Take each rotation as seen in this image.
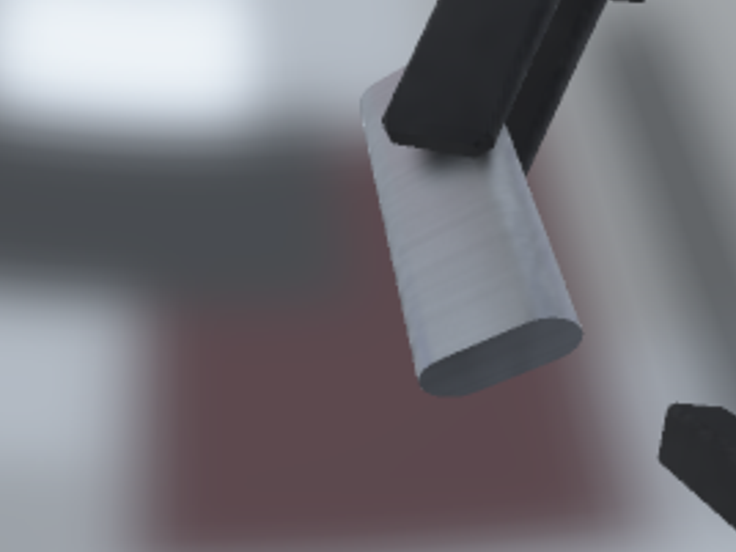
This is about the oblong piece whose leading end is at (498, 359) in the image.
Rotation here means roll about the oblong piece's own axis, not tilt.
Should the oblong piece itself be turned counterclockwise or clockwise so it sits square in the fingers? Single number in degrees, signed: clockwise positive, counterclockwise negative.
21.4
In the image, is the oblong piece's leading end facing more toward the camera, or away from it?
Toward
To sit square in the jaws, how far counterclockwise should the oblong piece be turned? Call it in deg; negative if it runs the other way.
-21.4
